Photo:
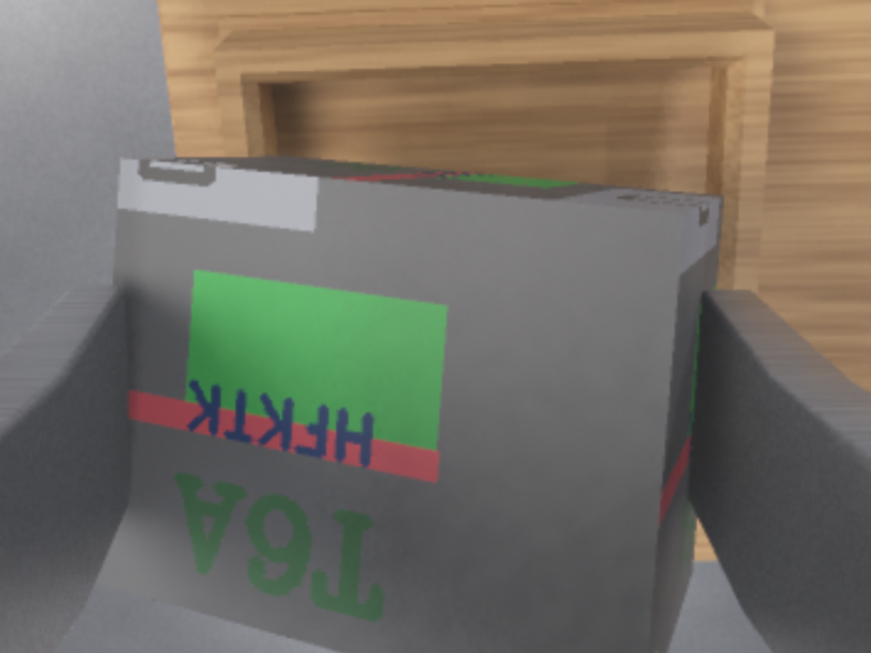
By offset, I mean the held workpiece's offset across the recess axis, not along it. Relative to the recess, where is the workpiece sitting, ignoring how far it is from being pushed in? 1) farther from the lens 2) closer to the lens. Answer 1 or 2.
1

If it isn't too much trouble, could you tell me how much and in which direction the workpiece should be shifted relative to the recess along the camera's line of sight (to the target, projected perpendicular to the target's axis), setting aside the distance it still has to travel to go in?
4.8 mm toward the camera

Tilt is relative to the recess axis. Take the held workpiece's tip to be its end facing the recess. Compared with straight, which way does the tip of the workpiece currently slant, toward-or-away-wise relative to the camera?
Away from the camera

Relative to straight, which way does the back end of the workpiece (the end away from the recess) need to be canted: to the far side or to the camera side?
Far side

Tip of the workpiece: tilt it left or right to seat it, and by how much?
Left by 17.6°

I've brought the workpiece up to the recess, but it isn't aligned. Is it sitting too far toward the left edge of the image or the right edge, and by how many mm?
The left edge, 2.8 mm

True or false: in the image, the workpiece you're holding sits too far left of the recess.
True

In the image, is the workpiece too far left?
Yes

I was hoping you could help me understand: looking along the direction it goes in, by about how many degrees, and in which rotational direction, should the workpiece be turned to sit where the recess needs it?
3.2° counterclockwise

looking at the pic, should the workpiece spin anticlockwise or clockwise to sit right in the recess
anticlockwise
